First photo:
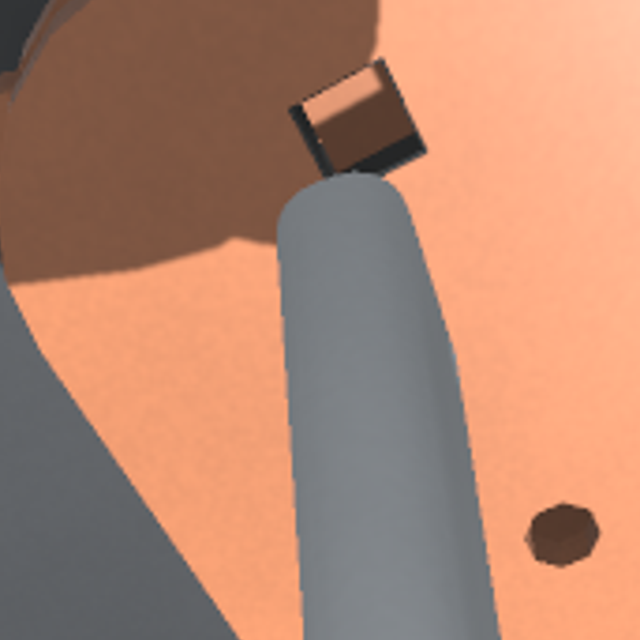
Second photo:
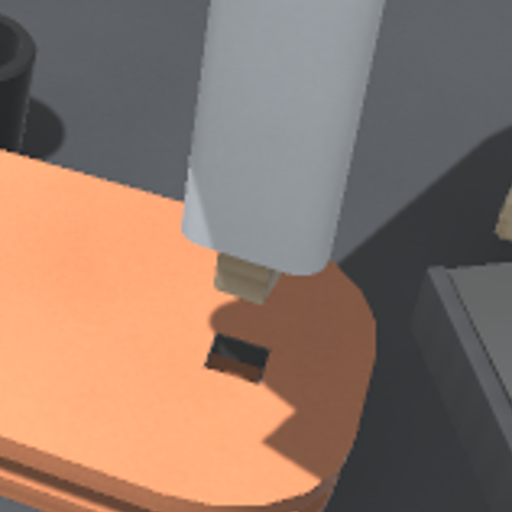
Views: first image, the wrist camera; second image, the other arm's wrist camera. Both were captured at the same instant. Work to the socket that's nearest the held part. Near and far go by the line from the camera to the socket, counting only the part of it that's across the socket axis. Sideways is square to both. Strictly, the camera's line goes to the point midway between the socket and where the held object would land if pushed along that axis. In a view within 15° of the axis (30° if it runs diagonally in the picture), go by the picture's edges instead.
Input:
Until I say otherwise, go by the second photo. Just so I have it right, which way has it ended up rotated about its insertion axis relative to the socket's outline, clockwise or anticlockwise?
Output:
Clockwise

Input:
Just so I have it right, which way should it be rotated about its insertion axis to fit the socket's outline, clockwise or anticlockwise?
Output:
Anticlockwise

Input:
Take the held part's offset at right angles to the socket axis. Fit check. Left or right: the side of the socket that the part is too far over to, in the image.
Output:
Left

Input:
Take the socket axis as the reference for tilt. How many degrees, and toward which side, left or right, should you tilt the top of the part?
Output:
5.8 degrees, right

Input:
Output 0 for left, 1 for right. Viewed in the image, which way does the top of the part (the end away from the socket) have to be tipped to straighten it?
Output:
1

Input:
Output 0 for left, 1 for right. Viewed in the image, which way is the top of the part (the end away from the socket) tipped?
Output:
0

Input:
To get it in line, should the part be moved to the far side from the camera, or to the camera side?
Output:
To the camera side, 0.7 mm.

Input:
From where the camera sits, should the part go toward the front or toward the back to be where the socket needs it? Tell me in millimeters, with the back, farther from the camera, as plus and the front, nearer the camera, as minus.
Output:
-0.7 mm
